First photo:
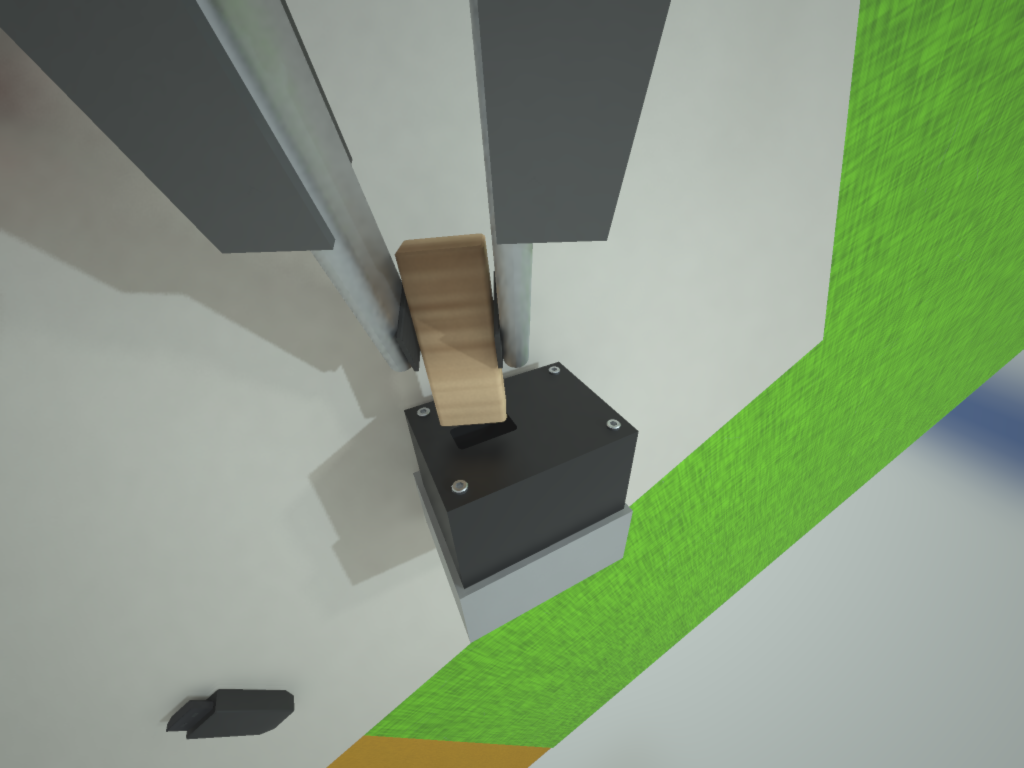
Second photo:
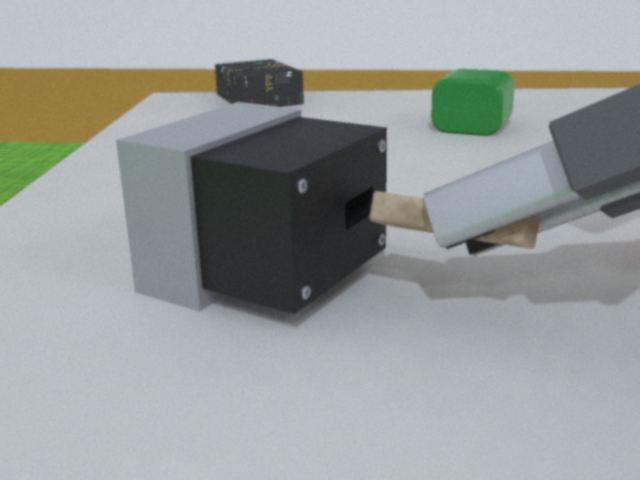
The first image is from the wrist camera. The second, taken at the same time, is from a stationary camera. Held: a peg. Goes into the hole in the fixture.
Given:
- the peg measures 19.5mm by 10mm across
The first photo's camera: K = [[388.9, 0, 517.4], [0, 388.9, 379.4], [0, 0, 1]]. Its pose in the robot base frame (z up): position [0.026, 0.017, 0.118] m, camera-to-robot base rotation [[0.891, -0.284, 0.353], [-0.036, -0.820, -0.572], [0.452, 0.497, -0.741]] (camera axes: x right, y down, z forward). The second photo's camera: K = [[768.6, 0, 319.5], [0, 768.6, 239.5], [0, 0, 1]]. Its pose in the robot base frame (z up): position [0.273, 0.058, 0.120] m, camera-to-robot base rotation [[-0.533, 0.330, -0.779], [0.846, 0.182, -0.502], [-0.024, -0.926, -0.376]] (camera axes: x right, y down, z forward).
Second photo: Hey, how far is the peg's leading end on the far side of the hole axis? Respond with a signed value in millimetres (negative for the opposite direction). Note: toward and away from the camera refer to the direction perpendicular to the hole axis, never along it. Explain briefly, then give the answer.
The second photo: tip at (382, 209), hole at (359, 208)
The first photo: tip at (474, 413), hole at (483, 429)
Let g be the gap along the axis, d the offset away from the second photo's camera, and s the offset downward in the second photo
s ≈ -1.0 mm
In the second photo it looks 7.7 mm out along the axis: 0.89 g + 0.46 d = 7.7
In the first photo it looks -2.3 mm across the axis (right is positive): -1.0 d + 0.07 s = -2.3
Solving: g = 7.5 mm, d = 2.2 mm
Answer: +2.2
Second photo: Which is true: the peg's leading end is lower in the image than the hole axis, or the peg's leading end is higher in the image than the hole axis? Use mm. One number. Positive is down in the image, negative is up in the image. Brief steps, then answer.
Tip at (382, 209), hole at (359, 208)
Gap along the axis ≈ 7.5 mm
Pushed straight in, it lands at (363, 205)
Its miss has a component of 3.0 px up in the image
Scale that way ≈ 2.89 px/mm
Offset = 3.0 / 2.89 = 1.0 mm
Answer: -1.0
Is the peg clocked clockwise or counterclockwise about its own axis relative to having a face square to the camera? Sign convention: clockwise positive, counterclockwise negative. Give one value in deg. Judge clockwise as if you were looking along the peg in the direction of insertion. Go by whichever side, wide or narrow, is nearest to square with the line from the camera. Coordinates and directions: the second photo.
+4
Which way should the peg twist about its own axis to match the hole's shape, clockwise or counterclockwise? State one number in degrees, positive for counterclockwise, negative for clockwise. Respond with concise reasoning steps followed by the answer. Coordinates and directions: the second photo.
Across its tip, its midline runs from (379, 222) to (384, 196)
Matched to the hole, that would run from (382, 221) to (382, 196)
So it's rolled about 25° clockwise
Answer: +25
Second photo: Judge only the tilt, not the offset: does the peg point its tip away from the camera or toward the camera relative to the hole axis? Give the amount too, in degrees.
3 degrees toward
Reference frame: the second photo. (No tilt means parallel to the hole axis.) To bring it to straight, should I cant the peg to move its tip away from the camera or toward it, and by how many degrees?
Tip away from the camera, 3°
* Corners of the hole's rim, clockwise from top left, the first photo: (448, 430), (505, 410), (519, 428), (459, 450)
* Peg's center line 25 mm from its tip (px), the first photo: (460, 342)
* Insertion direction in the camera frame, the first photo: [0.04, 0.82, 0.57]
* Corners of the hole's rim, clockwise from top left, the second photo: (344, 202), (373, 185), (373, 213), (345, 231)
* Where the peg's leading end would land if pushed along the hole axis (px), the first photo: (476, 432)
